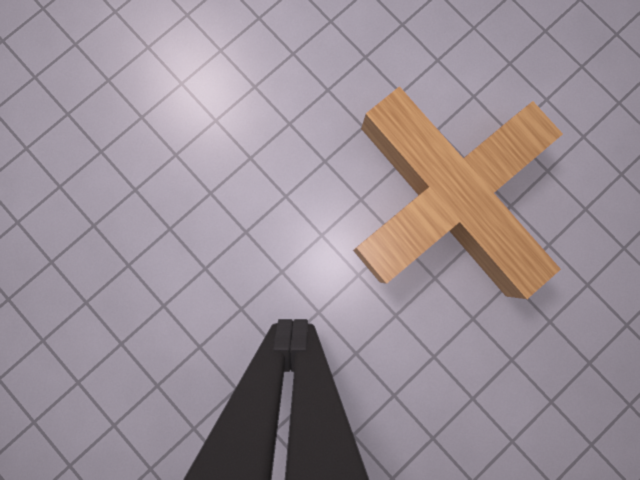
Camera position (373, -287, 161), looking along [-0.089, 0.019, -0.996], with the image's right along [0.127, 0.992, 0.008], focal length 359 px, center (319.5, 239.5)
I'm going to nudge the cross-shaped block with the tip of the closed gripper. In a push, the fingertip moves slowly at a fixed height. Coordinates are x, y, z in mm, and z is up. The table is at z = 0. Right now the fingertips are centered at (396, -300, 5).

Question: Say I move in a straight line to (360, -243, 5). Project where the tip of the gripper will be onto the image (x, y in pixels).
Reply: (412, 228)

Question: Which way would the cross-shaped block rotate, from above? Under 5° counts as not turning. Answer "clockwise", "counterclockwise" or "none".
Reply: none
